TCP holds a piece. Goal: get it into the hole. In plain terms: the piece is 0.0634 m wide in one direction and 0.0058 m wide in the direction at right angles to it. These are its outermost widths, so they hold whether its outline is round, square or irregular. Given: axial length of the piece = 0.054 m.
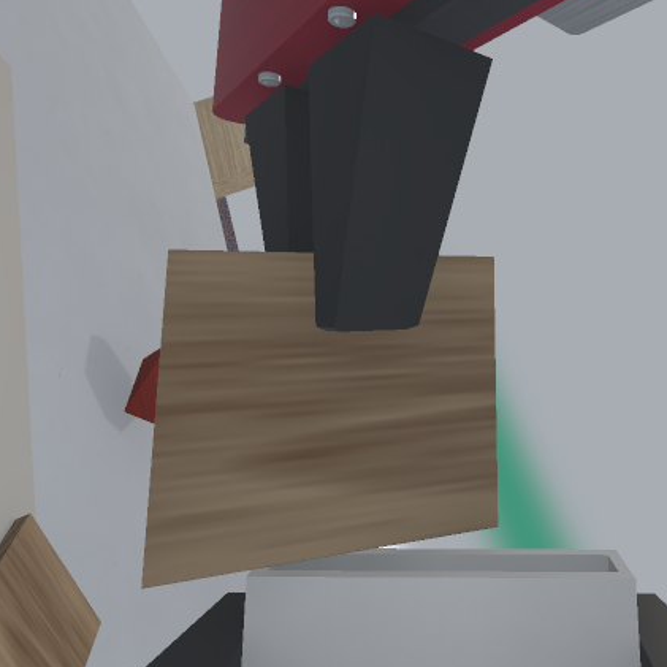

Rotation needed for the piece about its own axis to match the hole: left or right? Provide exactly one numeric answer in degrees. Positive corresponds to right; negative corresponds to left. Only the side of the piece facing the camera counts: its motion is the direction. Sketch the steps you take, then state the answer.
Across its leading end, its midline runs from [144, 580] to [491, 521]
Matched to the hole, that would run from [166, 547] to [508, 548]
So it's rolled about 21° right
Final answer: -21

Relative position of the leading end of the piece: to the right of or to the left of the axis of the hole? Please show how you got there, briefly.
Leading end at [337, 547], hole at [440, 562]
Gap along the axis ≈ 2.8 mm
Pushed straight in, it lands at [336, 564]
Its miss has a component of 104.1 px left
Scale that way ≈ 5.43 px/mm
Offset = 104.1 / 5.43 = 19.2 mm
Final answer: Left

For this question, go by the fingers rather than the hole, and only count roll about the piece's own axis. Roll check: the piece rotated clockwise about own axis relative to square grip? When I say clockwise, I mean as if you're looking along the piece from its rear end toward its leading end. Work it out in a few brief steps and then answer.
Across its leading end, its midline runs from [144, 580] to [491, 521]
Square in the fingers, that would run from [145, 612] to [465, 504]
So it's rolled about 18° clockwise
Final answer: Yes

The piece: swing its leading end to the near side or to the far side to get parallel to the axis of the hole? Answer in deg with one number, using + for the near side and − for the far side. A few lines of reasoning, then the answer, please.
Leading end at [337, 547]
30 mm back along its center line: [341, 379]
If it were straight, that would be at [342, 378]
The difference has a component of 0.5 px to the near side
At about 0.93 px/mm, that's 0.5 / 0.93 = 0.5 mm
Its rear end leans asin(0.5 / 30) = 1° that way, so its leading end points to the far side
Final answer: 1
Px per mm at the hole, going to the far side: 2.7
